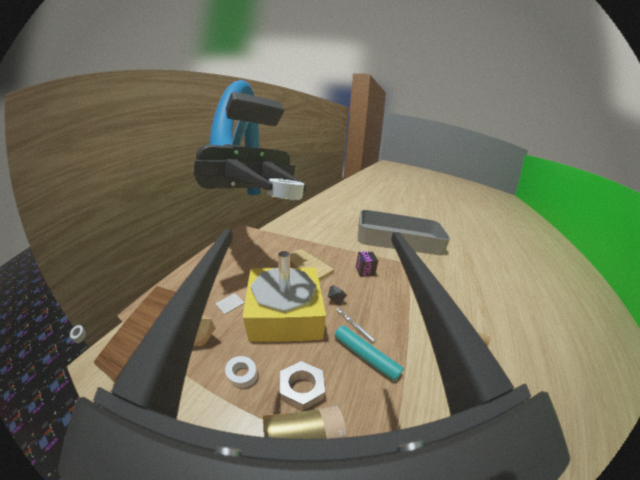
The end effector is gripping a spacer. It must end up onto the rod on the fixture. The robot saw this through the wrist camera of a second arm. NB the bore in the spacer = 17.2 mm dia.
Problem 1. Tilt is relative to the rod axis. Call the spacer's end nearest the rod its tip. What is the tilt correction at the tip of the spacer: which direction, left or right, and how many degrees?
Right, 7°
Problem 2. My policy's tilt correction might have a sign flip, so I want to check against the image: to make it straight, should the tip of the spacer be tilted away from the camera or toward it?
The tip should be tilted away from the camera.
